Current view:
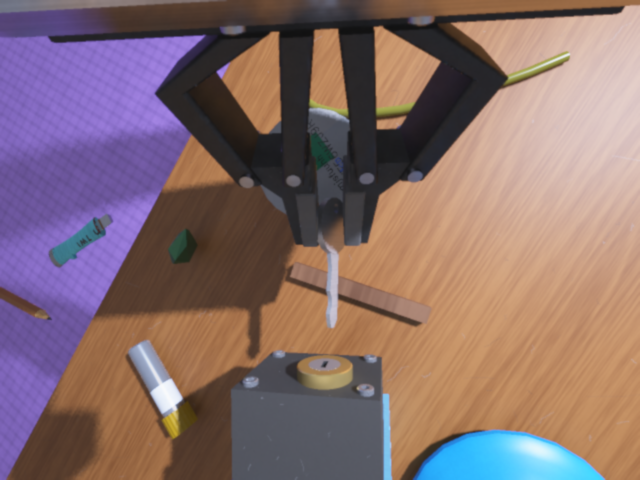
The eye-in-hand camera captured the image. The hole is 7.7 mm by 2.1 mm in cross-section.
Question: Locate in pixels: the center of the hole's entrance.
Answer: (324, 364)
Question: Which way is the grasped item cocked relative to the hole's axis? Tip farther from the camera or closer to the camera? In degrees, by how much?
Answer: Farther, 1 degree
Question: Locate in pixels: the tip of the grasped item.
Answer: (330, 327)
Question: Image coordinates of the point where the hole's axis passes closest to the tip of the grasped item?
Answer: (323, 328)
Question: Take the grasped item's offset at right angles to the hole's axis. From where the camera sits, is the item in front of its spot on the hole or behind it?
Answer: behind
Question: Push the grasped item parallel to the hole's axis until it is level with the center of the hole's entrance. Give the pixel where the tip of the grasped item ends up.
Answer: (331, 362)
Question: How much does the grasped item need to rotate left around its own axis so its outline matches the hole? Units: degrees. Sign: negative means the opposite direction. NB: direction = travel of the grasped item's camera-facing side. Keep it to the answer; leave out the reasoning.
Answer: -20
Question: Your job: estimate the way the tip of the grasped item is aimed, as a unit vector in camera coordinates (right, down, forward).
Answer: [-0.02, 1.00, -0.03]
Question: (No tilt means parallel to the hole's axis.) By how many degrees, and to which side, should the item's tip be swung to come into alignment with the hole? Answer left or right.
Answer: 3 degrees, right
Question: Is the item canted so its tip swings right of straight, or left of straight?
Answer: Left
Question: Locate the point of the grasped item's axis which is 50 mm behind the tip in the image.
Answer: (333, 210)
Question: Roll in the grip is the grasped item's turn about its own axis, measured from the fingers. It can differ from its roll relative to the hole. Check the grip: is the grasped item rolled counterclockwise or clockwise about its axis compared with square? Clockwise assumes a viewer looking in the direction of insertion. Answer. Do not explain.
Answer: Clockwise
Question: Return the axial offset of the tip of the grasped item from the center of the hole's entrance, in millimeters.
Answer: 14.8 mm
